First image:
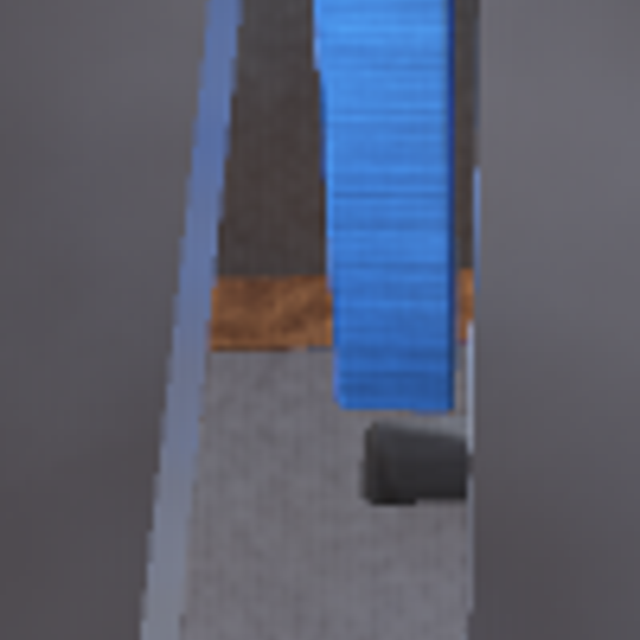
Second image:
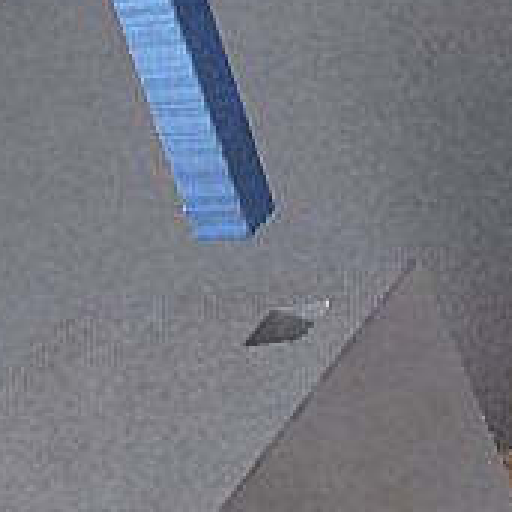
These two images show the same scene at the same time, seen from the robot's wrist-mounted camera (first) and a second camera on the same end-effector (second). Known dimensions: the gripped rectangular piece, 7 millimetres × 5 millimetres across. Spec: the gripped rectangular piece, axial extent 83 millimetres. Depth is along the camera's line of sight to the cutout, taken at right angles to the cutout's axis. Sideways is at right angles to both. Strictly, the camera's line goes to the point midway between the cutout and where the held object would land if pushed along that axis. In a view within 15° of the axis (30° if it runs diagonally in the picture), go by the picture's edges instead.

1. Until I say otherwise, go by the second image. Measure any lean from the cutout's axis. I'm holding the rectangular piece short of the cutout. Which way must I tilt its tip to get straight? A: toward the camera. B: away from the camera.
A
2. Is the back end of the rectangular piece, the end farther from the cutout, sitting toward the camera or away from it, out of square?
Toward the camera
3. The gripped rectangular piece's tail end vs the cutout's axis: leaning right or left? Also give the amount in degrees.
right, 3.8 deg
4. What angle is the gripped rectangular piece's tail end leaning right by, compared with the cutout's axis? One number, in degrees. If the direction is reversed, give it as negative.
3.8
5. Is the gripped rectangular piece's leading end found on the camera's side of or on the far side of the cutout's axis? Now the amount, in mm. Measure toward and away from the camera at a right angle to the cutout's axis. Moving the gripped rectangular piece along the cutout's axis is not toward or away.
camera's side, 1 mm
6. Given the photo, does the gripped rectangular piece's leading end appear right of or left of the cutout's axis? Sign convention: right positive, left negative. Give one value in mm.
-1
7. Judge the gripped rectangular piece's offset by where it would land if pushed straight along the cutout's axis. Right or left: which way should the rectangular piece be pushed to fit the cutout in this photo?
It should be pushed to the right.
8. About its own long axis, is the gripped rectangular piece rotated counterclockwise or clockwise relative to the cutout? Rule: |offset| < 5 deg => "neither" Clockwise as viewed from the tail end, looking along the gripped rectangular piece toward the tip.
neither
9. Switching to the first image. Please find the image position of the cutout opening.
[425, 460]
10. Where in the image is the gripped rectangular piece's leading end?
[397, 376]
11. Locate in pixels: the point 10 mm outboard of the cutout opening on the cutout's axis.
[403, 377]
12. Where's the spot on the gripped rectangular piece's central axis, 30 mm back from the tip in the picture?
[388, 105]
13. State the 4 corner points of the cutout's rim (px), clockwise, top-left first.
[365, 420], [490, 415], [487, 501], [360, 505]
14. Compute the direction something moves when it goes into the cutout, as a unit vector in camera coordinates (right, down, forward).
[0.13, 0.70, 0.70]
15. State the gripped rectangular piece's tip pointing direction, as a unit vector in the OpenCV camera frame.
[0.01, 0.68, 0.73]
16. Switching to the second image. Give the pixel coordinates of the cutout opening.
[286, 324]
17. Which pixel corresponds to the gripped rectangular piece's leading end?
[236, 226]
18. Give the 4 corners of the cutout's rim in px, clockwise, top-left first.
[273, 309], [333, 300], [301, 339], [239, 348]
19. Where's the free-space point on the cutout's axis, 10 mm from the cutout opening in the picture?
[249, 235]
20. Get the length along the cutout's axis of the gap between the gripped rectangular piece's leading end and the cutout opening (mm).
12 mm
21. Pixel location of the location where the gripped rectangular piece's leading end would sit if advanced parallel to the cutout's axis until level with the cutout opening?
[281, 330]
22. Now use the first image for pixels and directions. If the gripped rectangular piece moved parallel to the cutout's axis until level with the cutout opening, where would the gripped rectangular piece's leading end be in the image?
[424, 473]
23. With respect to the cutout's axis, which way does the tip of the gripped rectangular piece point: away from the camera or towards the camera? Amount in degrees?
away, 3.9 deg
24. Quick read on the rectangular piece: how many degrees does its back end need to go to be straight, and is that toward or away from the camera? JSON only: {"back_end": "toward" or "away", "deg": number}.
{"back_end": "away", "deg": 3.9}
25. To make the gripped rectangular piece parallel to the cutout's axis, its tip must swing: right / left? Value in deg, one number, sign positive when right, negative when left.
6.5
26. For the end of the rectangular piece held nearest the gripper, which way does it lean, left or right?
right
